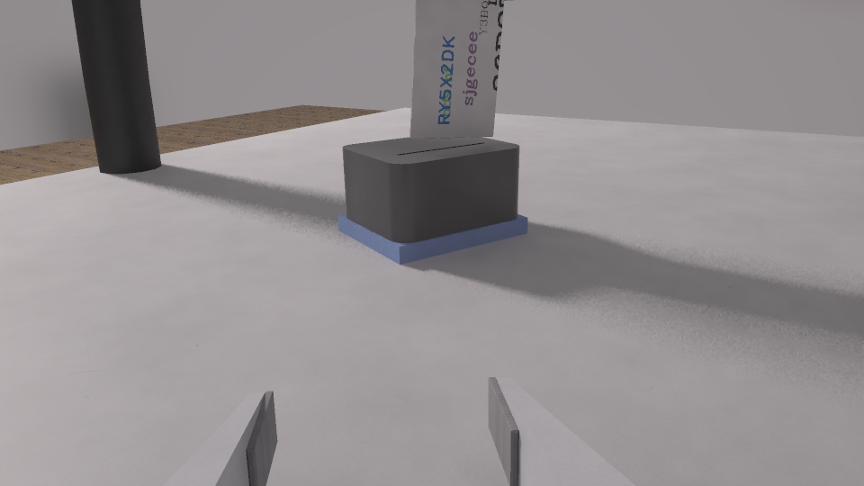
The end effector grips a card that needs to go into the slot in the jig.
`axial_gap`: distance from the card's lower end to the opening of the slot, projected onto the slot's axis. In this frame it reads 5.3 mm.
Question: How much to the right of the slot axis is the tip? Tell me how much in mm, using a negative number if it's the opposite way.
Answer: 5.5
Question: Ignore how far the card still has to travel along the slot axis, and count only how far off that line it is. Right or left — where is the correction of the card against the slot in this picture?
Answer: Left
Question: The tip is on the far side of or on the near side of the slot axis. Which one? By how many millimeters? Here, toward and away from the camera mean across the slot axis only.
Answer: Can't tell exactly from this view: somewhere between 2.0 mm to the near side and 11.0 mm to the far side. I'd look again from closer, or from another side.
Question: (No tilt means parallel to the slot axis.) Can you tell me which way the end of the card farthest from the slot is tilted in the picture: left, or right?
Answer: Right
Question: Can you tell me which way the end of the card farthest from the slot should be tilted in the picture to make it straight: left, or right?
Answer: Left
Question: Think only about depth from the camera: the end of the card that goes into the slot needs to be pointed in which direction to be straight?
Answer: Away from the camera
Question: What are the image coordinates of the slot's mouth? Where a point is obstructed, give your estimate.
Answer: [442, 148]
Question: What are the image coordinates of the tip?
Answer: [453, 137]
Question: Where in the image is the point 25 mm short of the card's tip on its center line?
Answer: [456, 89]
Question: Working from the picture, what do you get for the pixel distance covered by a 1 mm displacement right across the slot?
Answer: 1.9
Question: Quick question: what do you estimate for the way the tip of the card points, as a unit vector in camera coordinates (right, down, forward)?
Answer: [-0.05, 0.96, 0.28]
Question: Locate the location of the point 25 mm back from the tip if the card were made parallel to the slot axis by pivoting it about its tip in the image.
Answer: [453, 89]
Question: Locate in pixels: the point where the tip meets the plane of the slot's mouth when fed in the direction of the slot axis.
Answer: [453, 147]
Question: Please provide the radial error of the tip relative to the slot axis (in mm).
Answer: 6.2
